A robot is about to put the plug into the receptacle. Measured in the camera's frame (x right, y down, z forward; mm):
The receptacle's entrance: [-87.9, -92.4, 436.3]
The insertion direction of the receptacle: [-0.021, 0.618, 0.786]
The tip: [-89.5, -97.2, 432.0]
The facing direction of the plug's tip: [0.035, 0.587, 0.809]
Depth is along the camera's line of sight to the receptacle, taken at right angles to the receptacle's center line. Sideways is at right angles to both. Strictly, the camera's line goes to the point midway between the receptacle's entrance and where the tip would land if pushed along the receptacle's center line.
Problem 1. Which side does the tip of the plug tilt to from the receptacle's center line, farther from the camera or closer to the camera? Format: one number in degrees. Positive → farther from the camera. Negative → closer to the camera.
1
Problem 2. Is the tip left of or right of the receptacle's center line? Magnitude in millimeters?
1.5 mm left
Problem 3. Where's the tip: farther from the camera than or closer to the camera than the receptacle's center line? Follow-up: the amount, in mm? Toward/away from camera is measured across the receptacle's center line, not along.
1.5 mm farther
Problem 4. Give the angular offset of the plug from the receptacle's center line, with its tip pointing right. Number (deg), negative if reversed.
4
